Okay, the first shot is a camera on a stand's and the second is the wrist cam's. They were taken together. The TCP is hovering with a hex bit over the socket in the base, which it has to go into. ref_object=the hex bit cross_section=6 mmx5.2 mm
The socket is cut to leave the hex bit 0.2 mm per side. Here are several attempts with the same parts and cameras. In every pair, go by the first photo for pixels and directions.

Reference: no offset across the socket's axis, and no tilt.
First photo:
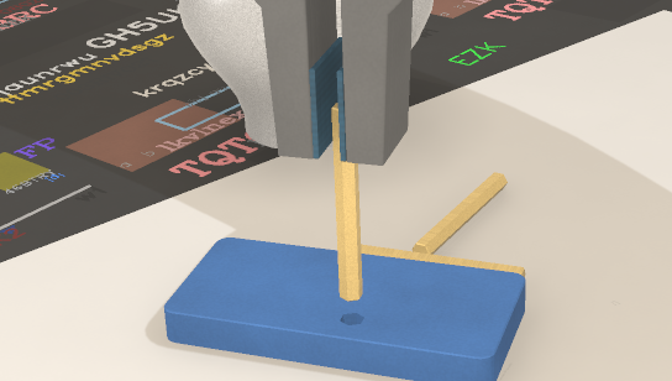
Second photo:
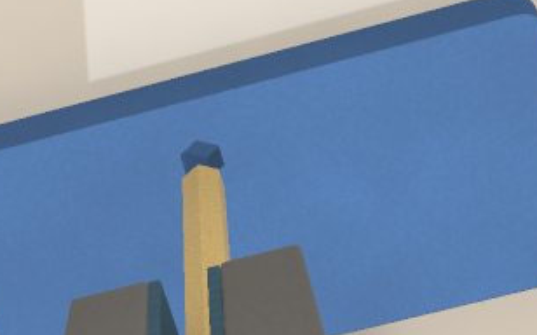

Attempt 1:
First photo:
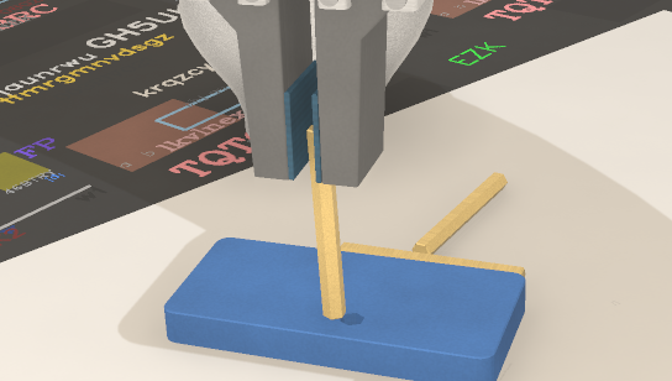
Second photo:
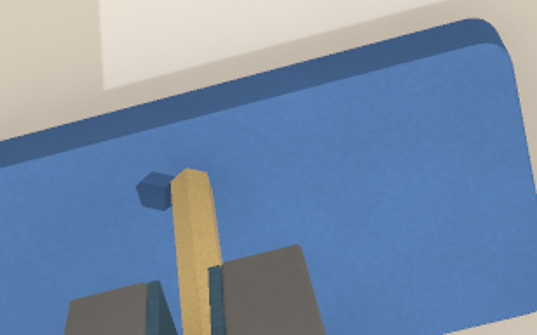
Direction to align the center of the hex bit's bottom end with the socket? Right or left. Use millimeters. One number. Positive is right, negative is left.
4.4

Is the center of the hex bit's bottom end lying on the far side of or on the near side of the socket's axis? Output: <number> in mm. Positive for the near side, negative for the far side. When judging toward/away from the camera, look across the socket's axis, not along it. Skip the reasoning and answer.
-1.6

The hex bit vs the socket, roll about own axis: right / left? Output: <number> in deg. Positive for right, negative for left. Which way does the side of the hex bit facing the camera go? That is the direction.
0.0

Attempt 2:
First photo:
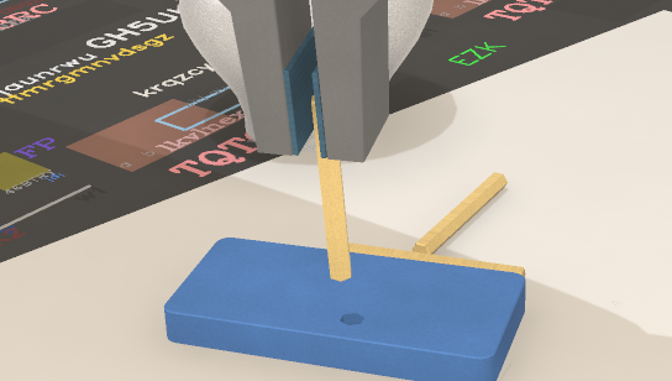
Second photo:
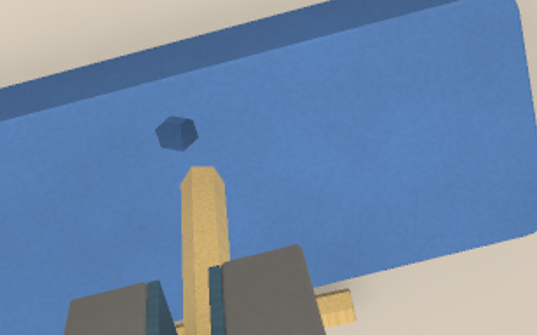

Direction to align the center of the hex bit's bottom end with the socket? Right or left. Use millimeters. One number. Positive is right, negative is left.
2.3

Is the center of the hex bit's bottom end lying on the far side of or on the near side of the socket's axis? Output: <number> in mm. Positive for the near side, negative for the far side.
-1.8

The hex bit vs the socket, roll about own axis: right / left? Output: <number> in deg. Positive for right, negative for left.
15.7

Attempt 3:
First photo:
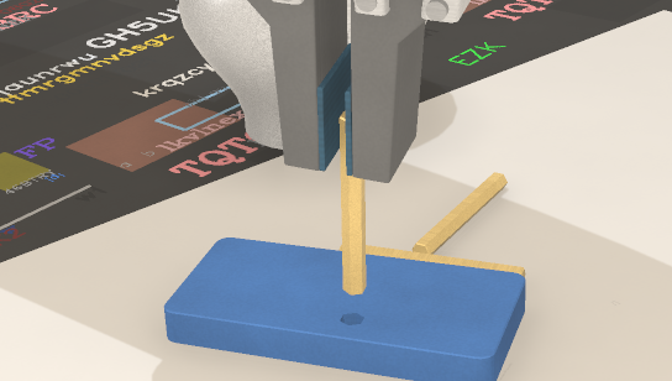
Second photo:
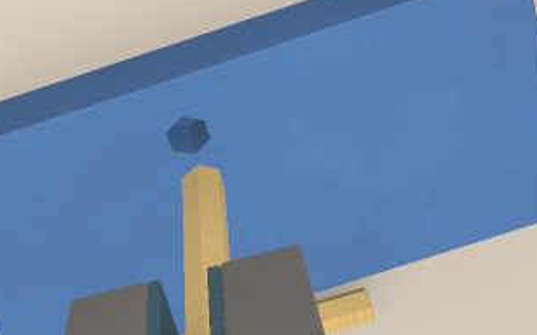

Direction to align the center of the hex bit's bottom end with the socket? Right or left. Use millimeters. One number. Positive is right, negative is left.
-0.9

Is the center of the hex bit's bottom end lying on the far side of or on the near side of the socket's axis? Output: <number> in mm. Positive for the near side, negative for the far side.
-3.5

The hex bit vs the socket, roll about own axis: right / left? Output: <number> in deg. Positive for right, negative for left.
-1.9

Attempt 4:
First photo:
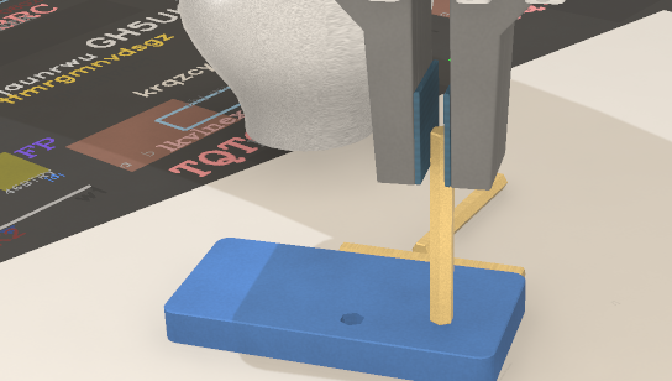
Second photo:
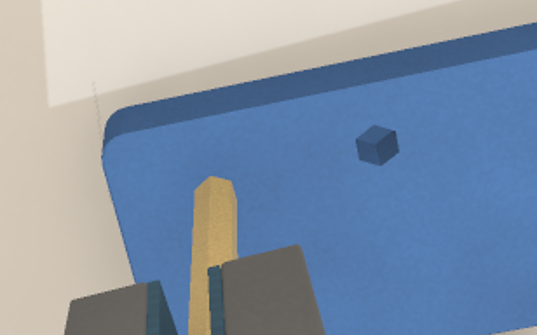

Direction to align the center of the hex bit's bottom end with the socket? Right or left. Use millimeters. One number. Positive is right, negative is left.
-22.3

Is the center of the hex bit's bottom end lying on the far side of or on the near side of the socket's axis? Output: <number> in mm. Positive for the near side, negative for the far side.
5.7

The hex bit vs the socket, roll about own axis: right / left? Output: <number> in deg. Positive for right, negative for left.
3.1
